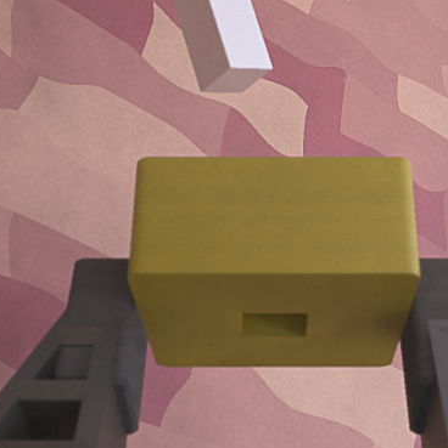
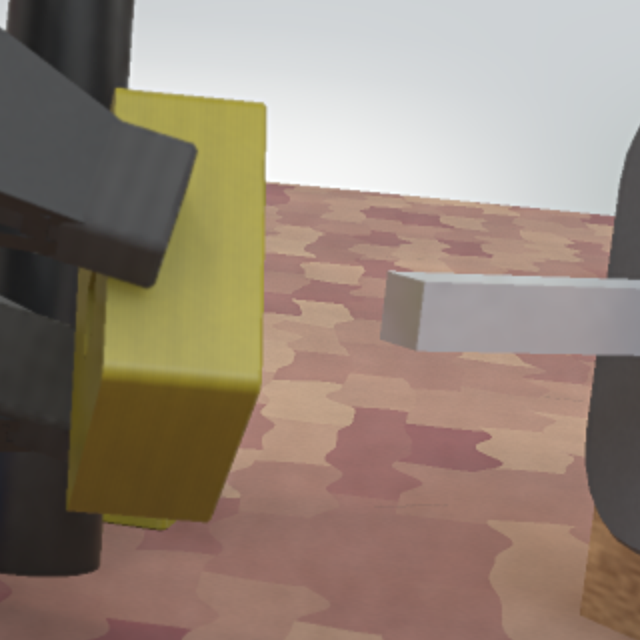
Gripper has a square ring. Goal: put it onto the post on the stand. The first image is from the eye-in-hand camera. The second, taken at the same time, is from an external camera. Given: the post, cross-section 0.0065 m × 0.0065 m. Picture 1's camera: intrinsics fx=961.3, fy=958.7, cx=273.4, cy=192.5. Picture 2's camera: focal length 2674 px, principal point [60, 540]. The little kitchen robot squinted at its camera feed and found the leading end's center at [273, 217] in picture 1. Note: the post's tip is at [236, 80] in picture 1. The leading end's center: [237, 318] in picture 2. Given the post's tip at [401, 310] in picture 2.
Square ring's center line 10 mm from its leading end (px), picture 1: [273, 296]
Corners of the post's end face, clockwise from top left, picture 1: [200, 92], [231, 67], [272, 68], [242, 92]
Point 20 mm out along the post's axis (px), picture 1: [285, 234]
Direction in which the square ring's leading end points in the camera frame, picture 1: [0.00, -0.88, 0.48]
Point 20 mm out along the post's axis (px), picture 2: [214, 305]
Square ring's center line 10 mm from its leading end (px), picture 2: [128, 308]
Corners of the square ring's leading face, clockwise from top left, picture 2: [268, 96], [262, 388], [208, 528], [216, 258]
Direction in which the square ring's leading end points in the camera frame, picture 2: [0.99, 0.09, 0.08]
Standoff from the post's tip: 17.5 mm
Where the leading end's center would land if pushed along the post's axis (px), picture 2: [400, 322]
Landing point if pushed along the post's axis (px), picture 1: [231, 84]

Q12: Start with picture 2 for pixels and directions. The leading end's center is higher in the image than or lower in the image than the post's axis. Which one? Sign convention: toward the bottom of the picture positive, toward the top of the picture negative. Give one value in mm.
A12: 1.1

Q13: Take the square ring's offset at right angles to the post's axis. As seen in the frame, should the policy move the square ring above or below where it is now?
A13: Above

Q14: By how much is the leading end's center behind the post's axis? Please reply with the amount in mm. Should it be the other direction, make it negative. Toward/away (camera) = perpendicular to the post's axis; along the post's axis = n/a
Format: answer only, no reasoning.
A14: 0.1

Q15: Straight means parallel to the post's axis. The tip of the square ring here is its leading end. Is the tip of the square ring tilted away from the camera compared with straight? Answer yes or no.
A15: no

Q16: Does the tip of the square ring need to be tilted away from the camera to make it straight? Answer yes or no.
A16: yes

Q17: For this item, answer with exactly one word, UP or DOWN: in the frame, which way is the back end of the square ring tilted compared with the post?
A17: UP

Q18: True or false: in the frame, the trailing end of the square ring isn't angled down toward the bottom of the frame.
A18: True
